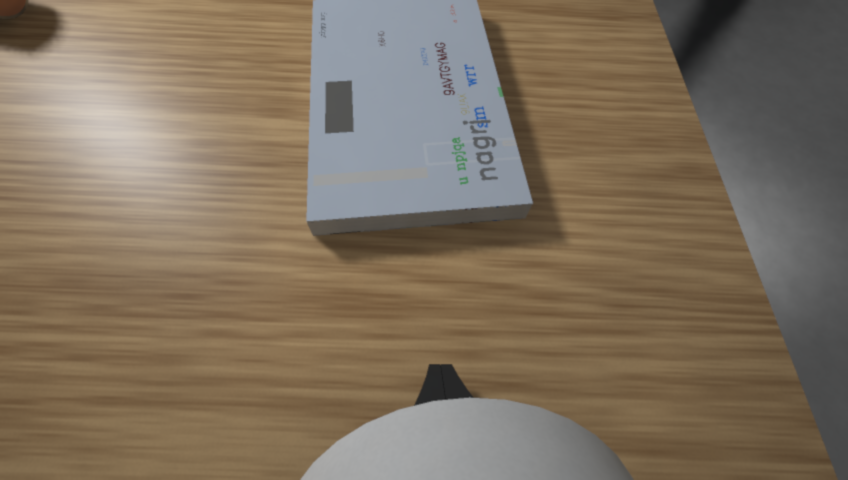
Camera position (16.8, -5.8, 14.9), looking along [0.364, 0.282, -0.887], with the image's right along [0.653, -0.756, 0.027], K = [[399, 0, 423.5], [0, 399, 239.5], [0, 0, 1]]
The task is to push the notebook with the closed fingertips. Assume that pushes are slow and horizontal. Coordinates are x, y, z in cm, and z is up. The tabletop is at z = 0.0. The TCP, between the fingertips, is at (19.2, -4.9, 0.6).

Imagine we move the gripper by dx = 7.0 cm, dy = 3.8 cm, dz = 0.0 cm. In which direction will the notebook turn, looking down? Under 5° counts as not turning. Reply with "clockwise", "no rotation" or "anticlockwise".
anticlockwise
